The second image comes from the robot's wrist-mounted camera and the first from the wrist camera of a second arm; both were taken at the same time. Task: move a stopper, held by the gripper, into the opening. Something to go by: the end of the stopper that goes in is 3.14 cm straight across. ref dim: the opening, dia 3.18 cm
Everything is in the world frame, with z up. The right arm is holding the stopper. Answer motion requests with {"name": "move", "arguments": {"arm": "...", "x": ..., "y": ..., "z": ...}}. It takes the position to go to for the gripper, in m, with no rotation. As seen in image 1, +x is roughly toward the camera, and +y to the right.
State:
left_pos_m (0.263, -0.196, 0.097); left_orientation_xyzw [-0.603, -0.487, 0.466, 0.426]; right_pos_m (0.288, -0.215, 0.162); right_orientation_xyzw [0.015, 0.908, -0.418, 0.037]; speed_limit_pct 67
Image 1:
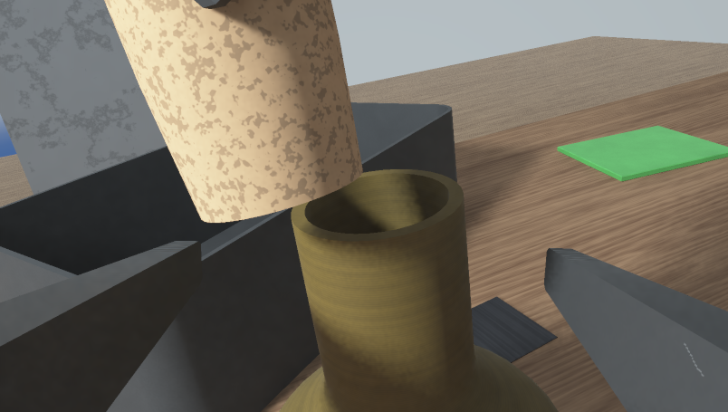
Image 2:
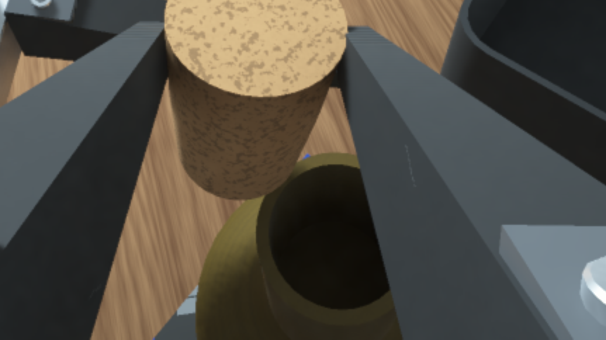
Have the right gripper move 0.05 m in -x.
{"name": "move", "arguments": {"arm": "right", "x": 0.238, "y": -0.215, "z": 0.162}}
